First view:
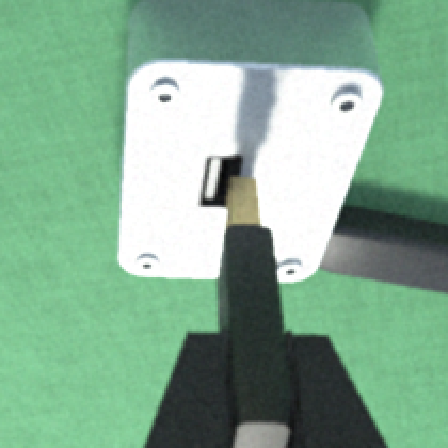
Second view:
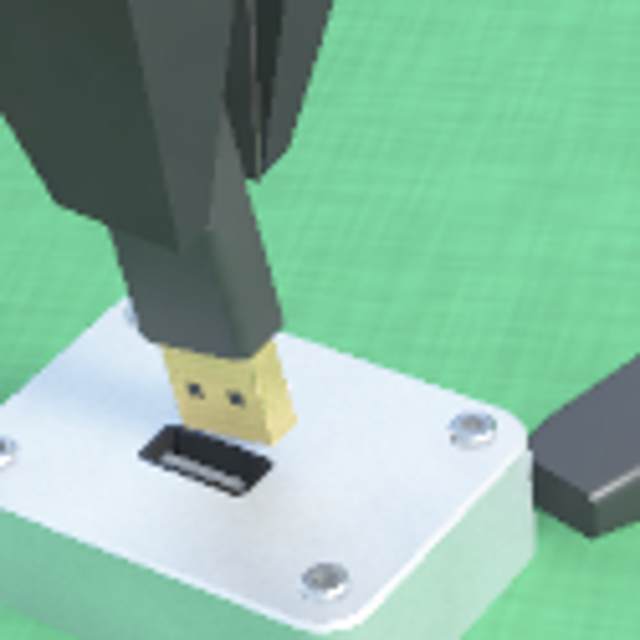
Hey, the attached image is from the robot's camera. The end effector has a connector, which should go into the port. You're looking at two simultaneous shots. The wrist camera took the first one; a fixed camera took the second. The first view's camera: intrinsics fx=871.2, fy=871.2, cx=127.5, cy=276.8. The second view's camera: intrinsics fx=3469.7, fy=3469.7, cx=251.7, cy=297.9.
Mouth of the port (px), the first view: [218, 182]
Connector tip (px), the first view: [240, 203]
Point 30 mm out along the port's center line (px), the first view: [226, 338]
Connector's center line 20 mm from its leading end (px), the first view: [247, 294]
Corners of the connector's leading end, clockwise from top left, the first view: [230, 175], [258, 176], [249, 230], [223, 229]
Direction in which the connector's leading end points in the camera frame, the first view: [0.04, -0.74, 0.68]
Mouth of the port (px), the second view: [205, 459]
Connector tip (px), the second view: [240, 425]
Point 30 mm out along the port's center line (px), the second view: [169, 226]
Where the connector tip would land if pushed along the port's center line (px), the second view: [243, 444]
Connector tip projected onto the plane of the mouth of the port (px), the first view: [239, 191]
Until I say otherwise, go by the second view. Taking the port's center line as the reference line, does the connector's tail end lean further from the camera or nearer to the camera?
Further
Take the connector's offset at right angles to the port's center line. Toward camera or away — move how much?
1.5 mm toward the camera.
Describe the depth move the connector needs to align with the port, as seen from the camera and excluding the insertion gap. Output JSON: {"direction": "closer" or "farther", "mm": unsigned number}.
{"direction": "closer", "mm": 1.5}
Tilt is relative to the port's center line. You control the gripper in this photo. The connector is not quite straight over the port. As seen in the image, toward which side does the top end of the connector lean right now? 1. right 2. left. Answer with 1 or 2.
2
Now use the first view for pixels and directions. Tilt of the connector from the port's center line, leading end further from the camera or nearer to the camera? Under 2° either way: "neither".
Further
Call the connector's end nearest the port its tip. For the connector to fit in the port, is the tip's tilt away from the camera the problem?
Yes
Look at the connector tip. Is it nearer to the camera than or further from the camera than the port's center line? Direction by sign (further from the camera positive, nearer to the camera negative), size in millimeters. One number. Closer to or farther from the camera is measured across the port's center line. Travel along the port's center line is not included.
2.7
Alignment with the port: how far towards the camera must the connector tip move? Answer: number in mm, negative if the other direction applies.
2.7
